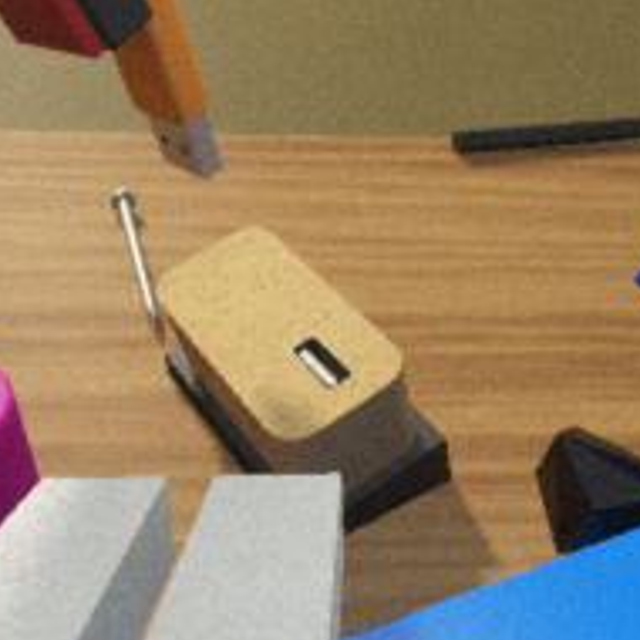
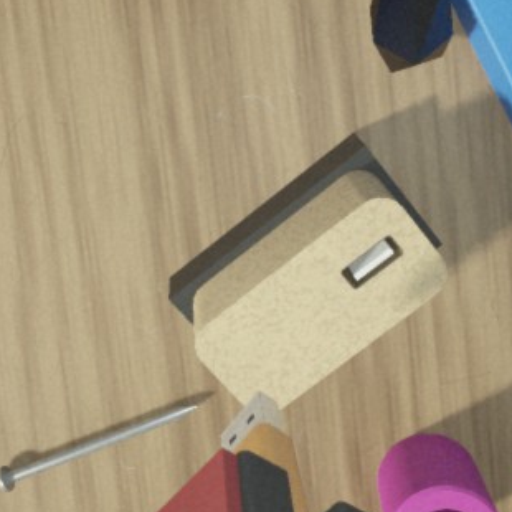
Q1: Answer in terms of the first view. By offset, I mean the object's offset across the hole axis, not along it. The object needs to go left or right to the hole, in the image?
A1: Right

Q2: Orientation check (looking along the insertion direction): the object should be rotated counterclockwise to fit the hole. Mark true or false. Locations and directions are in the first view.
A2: False

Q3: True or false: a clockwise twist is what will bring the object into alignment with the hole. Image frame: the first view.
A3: True

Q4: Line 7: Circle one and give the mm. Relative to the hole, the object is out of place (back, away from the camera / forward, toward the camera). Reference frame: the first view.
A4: Back, away from the camera, 33 mm
